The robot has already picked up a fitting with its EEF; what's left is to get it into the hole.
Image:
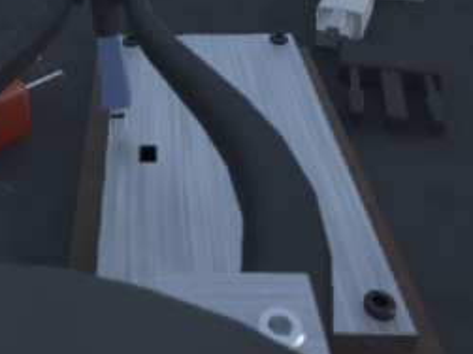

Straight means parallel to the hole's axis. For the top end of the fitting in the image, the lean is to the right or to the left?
left
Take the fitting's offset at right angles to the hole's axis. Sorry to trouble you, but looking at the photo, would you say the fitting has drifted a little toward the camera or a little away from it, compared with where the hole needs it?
away
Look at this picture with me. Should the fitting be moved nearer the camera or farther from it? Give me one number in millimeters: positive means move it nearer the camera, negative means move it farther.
+5.3 mm
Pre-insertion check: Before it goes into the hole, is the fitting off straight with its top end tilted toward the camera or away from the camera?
Its top end is tilted 8° away from the camera.
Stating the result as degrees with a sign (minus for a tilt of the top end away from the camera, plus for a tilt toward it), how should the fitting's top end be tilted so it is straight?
+8°
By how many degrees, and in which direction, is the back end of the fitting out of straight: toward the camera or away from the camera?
8°, away from the camera
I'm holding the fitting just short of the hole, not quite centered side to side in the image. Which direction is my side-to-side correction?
Rightward.
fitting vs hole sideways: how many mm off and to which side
7.0 mm, left
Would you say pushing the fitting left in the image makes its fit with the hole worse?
Yes
